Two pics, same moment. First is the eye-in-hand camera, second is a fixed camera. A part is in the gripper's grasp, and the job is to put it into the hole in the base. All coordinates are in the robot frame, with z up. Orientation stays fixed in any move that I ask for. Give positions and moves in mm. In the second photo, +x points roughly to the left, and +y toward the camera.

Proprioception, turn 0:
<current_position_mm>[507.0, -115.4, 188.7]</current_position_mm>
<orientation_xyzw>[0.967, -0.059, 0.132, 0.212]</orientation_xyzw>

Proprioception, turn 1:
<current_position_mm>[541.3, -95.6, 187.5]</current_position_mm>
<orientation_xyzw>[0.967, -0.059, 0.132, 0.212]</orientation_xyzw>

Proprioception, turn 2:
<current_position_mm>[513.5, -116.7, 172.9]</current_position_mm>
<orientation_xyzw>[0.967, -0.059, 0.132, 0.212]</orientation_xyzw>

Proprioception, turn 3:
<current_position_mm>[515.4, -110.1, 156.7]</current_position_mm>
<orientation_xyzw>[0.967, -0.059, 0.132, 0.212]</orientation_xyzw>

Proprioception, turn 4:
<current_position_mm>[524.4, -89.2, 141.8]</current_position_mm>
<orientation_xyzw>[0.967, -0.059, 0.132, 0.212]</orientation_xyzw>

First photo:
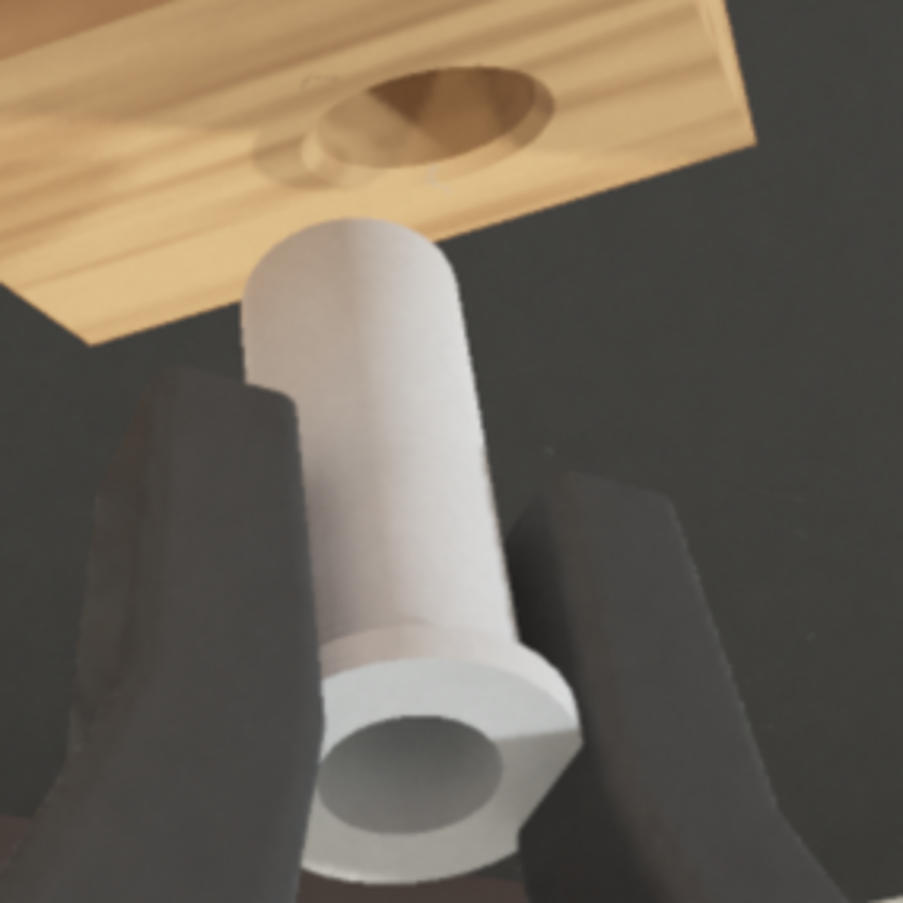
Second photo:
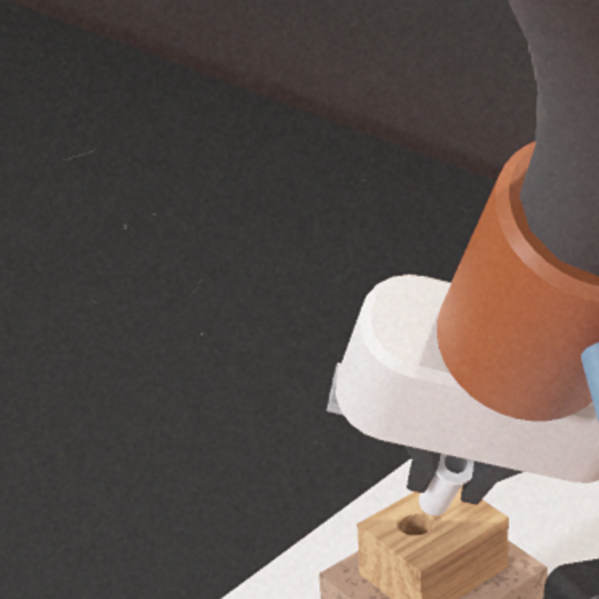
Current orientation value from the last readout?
[0.967, -0.059, 0.132, 0.212]
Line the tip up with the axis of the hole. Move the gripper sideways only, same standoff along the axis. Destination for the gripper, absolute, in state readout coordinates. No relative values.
[531.6, -90.0, 141.8]
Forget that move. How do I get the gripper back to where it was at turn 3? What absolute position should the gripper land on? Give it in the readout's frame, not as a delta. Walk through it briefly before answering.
Now at [524.4, -89.2, 141.8]
Move by [-9.0, -20.9, 14.9]
x: 524.4 - 9.0 = 515.4
y: -89.2 - 20.9 = -110.1
z: 141.8 + 14.9 = 156.7
=> [515.4, -110.1, 156.7]
